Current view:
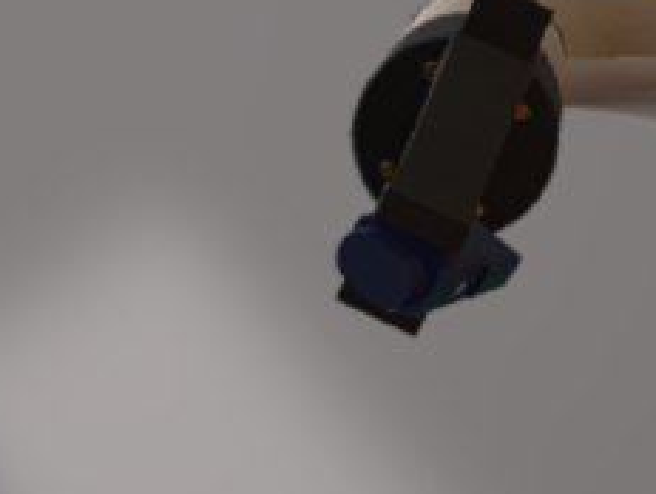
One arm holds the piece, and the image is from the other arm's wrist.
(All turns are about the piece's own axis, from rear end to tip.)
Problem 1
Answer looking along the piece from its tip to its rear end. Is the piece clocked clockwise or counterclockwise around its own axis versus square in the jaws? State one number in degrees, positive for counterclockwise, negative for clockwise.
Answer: -6
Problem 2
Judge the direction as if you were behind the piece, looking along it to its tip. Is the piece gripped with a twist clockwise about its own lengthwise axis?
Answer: No
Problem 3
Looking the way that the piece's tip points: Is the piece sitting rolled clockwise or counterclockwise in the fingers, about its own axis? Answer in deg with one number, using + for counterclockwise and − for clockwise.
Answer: 6
